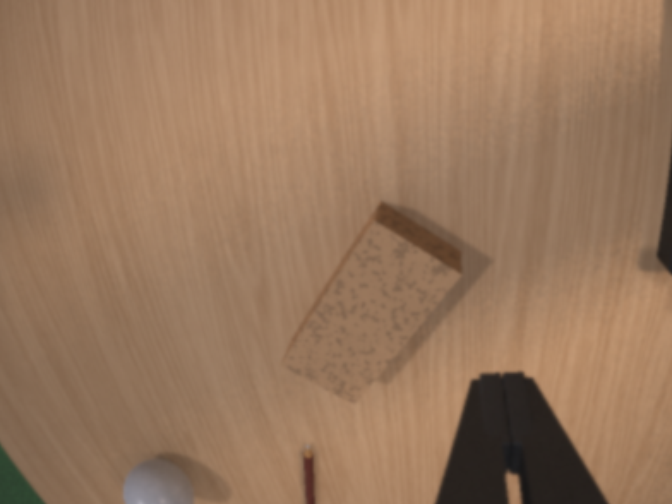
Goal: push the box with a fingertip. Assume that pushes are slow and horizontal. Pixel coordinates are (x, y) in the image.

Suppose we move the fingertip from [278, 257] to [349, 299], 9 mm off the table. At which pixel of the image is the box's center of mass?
[365, 311]

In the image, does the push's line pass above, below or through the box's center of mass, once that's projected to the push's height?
Through it

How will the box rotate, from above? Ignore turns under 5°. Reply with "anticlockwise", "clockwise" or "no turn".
no turn
